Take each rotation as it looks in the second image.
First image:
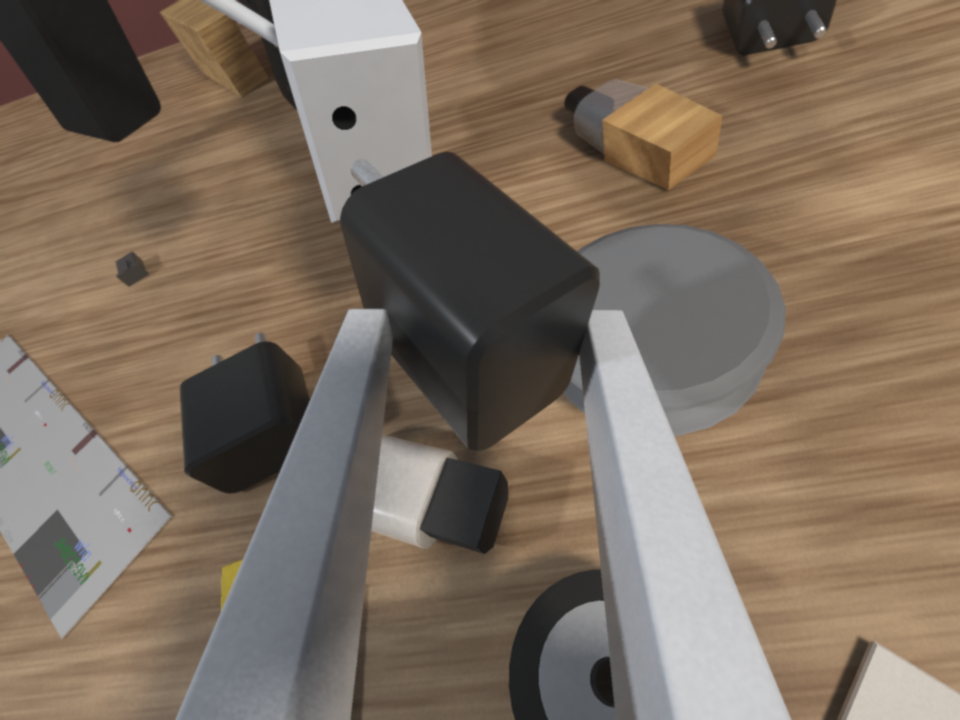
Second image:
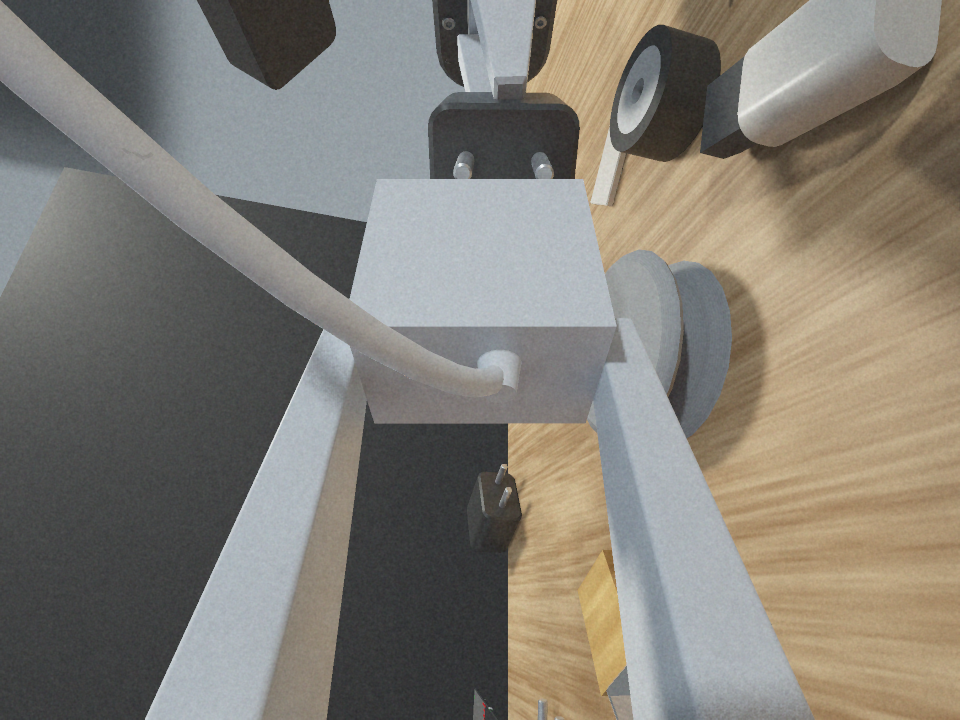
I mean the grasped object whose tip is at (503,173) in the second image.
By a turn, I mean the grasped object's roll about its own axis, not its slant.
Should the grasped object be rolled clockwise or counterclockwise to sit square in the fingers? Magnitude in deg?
clockwise, 1 degree
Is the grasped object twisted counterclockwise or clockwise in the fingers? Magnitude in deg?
counterclockwise, 1 degree
